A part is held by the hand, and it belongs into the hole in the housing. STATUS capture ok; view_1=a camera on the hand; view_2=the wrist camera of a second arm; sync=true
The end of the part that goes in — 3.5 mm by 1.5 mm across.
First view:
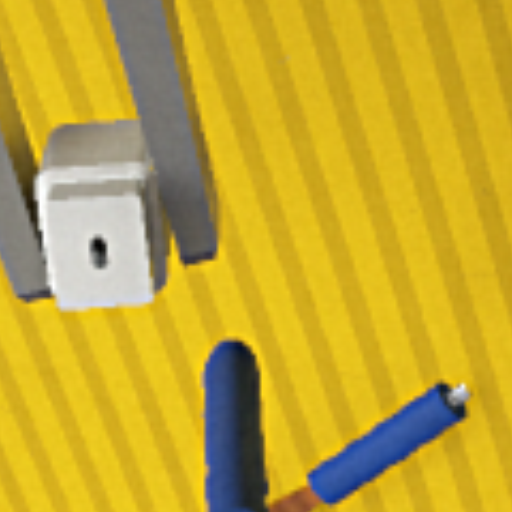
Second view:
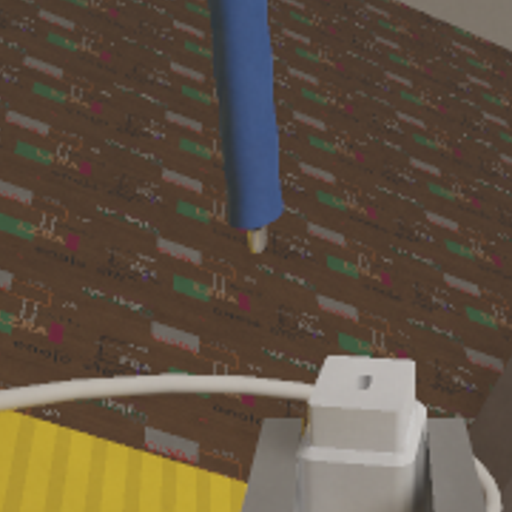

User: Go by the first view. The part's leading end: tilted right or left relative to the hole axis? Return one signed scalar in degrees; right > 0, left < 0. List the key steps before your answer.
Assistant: Leading end at (230, 363)
30 mm back along its center line: (236, 479)
If it were straight, that would be at (227, 484)
The difference has a component of 7.5 px right
At about 9.91 px/mm, that's 7.5 / 9.91 = 0.8 mm
Its tail end leans asin(0.8 / 30) = 2° that way, so its leading end points left
=> -2
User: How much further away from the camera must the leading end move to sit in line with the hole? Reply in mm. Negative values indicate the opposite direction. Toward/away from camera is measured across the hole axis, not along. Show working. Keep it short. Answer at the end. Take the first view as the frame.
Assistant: The first view: leading end at (230, 363), hole at (98, 253)
The second view: leading end at (258, 249), hole at (363, 382)
Let g be the gap along the axis, d the offset away from the first view's camera, and s the offset to the right in the first view
s ≈ 16.1 mm
In the first view it looks 9.1 mm out along the axis: 0.36 g + 0.93 d - 0.08 s = 9.1
In the second view it looks 16.4 mm out along the axis: 0.89 g + 0.43 d + 0.16 s = 16.4
Solving: g = 12.5 mm, d = 6.3 mm
=> -6.3
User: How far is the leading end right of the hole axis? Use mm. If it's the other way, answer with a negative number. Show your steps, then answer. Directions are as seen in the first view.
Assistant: Leading end at (230, 363), hole at (98, 253)
Gap along the axis ≈ 12.3 mm
Pushed straight in, it lands at (231, 320)
Its miss has a component of 138.7 px right
Scale that way ≈ 8.61 px/mm
Offset = 138.7 / 8.61 = 16.1 mm
=> 16.1
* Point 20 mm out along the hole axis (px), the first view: (87, 320)
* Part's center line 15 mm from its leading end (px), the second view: (248, 130)
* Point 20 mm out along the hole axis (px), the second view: (362, 225)
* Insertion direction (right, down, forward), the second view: [0.01, 0.85, 0.53]
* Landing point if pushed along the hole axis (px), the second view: (262, 340)
